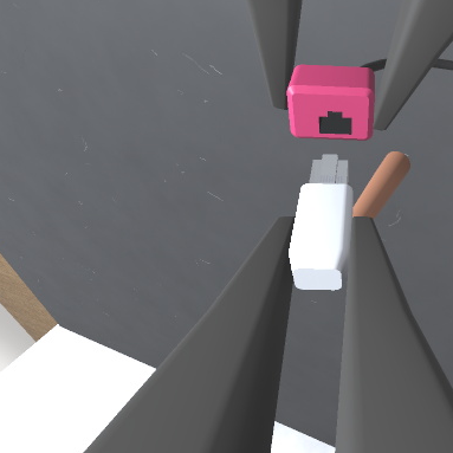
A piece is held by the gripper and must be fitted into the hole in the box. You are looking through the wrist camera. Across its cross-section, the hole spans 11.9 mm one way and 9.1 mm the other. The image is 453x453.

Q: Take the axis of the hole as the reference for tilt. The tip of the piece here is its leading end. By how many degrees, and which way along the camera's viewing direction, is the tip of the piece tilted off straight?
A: 2° toward the camera

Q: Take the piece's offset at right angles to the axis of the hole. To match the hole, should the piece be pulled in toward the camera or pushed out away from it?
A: Pulled in
